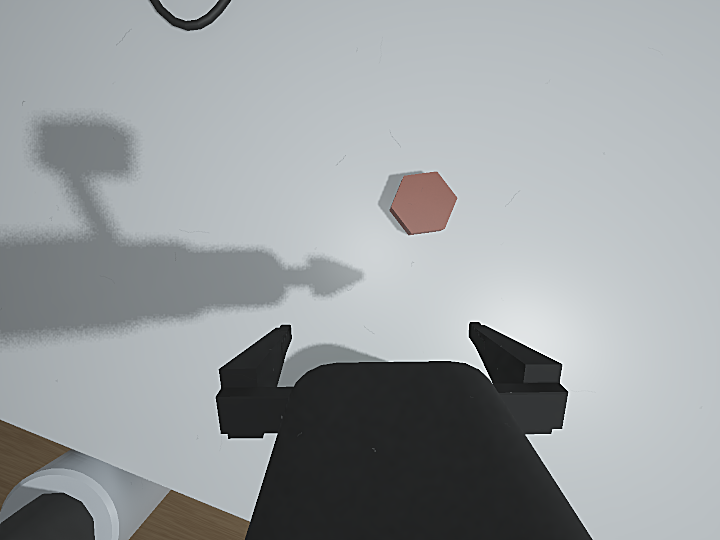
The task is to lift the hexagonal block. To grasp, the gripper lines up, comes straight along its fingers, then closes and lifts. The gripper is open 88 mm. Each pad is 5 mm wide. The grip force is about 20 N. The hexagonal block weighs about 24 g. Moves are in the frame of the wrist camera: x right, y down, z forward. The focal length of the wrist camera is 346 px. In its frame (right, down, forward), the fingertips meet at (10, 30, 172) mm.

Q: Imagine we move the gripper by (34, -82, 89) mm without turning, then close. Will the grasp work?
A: Yes.

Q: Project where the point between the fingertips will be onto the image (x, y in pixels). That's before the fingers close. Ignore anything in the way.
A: (418, 201)

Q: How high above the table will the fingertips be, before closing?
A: 12 mm

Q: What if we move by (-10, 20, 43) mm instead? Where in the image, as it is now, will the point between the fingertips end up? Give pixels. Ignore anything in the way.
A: (360, 349)

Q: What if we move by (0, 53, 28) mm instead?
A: (377, 413)

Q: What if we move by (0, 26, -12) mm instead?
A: (381, 391)

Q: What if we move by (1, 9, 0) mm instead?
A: (381, 347)

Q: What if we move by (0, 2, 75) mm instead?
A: (374, 315)

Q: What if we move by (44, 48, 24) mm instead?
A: (455, 407)

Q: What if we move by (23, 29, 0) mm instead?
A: (426, 388)

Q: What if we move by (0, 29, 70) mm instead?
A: (374, 354)
